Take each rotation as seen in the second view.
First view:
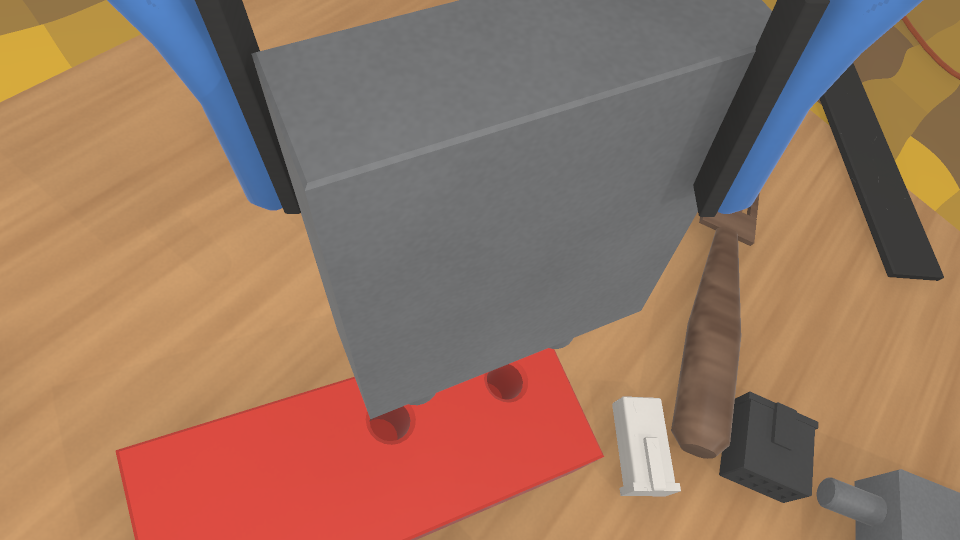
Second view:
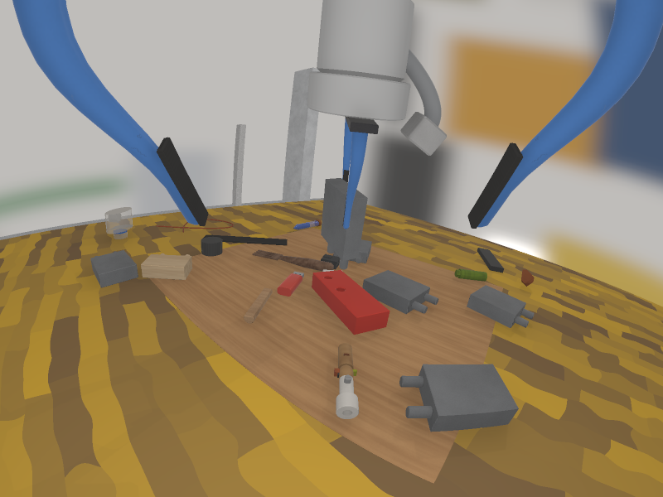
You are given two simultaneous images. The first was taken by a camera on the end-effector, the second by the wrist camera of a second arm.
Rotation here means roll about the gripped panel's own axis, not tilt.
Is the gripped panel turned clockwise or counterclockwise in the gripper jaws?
Counterclockwise
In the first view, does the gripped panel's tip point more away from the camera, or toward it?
Away
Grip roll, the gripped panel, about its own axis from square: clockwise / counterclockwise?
Counterclockwise
